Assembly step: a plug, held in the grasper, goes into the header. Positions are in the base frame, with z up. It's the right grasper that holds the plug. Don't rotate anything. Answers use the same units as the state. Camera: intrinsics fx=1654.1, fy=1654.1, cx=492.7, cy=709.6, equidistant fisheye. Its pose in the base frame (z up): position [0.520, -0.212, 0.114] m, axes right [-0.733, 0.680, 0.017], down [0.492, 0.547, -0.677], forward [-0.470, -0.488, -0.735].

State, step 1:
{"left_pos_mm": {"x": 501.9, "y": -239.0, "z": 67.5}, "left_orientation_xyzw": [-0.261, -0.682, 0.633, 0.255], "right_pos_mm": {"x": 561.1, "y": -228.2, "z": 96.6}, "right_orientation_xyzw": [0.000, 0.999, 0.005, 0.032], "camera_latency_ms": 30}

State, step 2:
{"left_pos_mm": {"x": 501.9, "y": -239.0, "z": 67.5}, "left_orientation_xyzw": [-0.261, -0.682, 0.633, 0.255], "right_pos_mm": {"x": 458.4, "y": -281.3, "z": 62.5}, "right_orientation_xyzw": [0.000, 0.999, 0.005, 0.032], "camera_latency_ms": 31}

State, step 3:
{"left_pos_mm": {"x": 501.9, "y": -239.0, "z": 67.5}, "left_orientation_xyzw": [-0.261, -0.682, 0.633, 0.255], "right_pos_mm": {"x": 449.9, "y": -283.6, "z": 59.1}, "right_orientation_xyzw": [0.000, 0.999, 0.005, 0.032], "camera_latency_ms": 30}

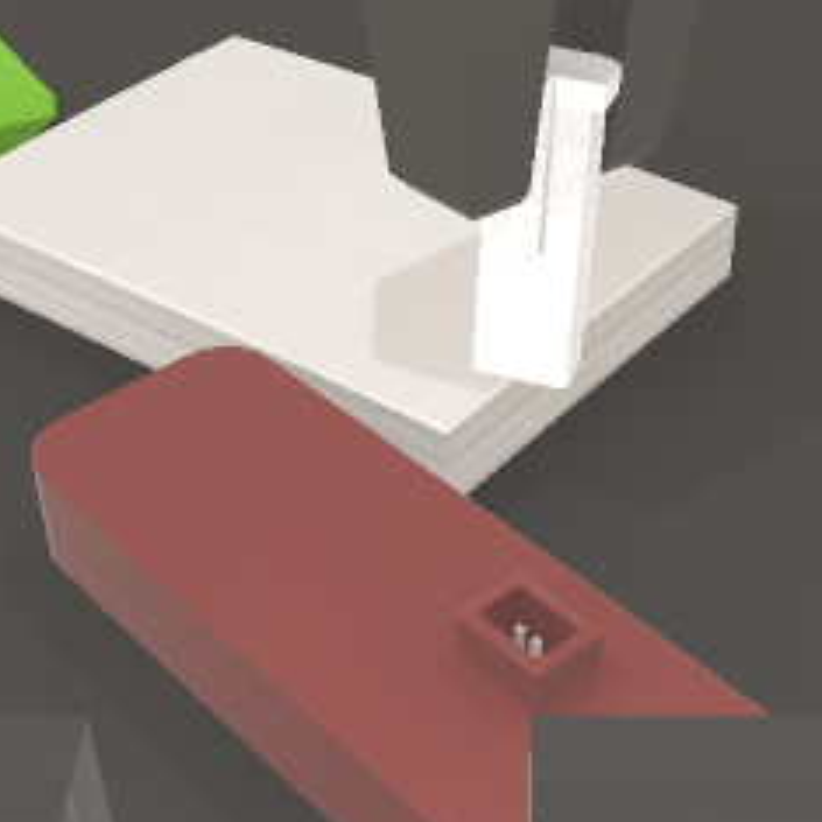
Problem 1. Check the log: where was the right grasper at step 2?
{"x": 458.4, "y": -281.3, "z": 62.5}
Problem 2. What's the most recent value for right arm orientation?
[0.000, 0.999, 0.005, 0.032]
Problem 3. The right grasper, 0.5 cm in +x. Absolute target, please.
{"x": 454.9, "y": -283.6, "z": 59.1}
